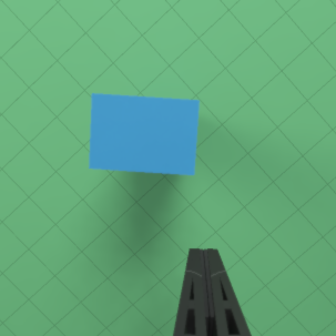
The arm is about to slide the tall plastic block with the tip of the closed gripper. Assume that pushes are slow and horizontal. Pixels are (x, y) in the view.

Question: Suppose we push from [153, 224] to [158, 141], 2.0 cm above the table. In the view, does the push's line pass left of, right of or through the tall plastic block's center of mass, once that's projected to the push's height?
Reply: Through it

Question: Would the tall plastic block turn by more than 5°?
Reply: No.
